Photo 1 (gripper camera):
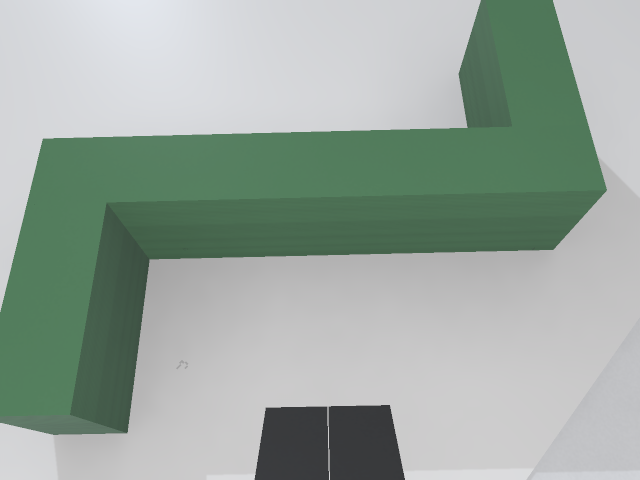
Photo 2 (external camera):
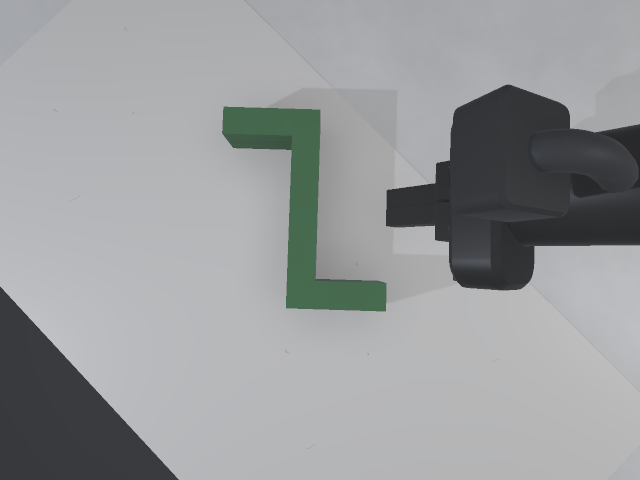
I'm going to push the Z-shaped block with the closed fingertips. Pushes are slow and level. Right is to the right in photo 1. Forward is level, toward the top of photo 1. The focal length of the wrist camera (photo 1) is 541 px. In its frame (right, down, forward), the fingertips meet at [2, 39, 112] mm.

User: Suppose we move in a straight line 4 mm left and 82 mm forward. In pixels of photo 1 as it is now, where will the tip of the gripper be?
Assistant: [313, 112]

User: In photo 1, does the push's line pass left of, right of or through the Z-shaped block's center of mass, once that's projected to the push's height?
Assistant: Through it

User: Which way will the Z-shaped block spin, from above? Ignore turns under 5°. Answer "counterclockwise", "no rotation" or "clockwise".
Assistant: no rotation

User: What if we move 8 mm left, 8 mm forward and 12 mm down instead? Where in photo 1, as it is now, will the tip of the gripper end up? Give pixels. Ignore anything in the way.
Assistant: [295, 397]

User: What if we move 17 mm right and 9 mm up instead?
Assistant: [418, 423]
